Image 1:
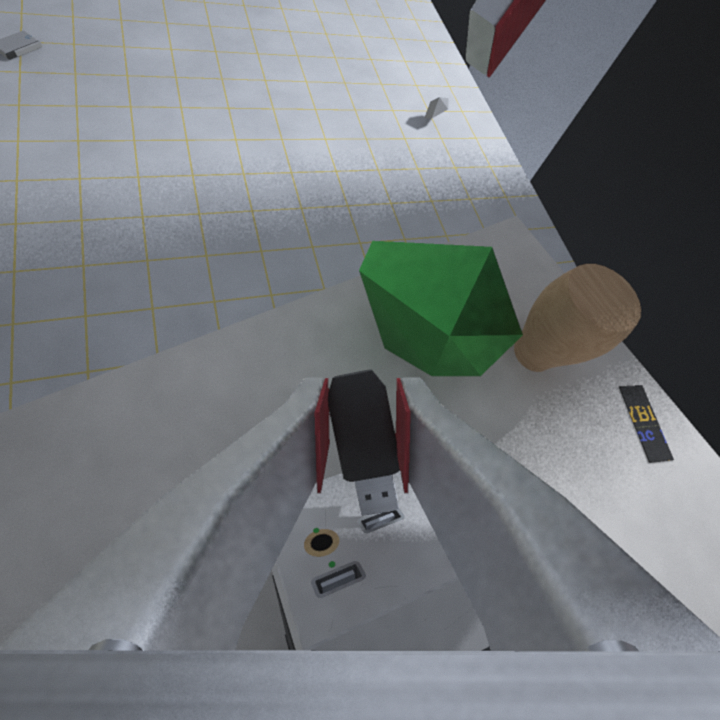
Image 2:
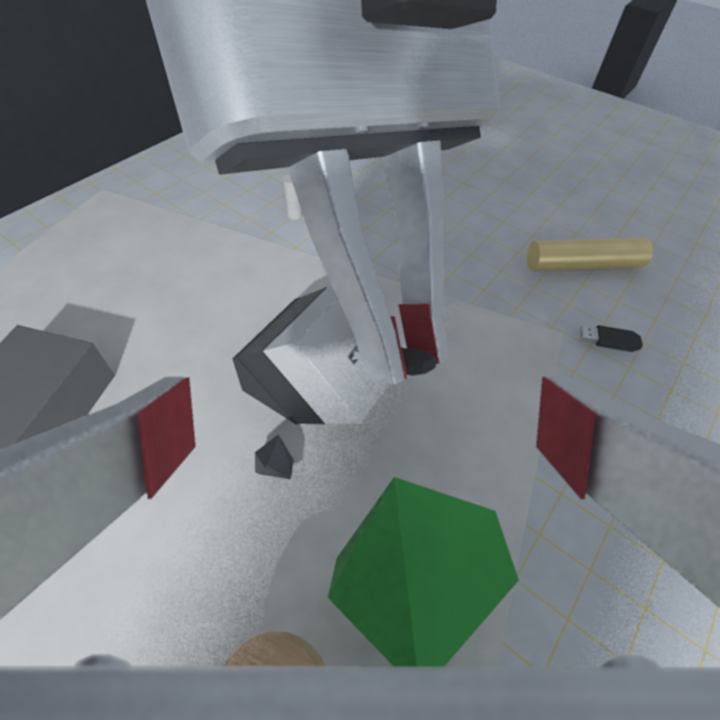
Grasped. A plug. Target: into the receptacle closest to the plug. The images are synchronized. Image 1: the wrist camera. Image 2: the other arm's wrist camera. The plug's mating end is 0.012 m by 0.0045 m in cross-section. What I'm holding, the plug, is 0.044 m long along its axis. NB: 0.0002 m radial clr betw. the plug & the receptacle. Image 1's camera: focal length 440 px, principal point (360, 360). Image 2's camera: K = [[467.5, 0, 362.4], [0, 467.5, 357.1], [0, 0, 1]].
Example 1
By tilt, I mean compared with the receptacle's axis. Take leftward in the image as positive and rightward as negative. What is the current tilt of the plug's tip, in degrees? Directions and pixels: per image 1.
-6°

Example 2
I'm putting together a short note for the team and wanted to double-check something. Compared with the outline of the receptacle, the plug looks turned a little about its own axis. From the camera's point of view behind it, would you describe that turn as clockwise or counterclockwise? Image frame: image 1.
Clockwise

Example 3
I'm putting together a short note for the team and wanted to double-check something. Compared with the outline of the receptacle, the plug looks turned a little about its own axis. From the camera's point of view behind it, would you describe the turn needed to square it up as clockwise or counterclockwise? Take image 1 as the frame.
Counterclockwise

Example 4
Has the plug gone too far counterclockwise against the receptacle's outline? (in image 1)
No

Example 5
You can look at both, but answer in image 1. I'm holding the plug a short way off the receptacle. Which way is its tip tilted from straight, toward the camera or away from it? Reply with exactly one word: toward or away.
toward
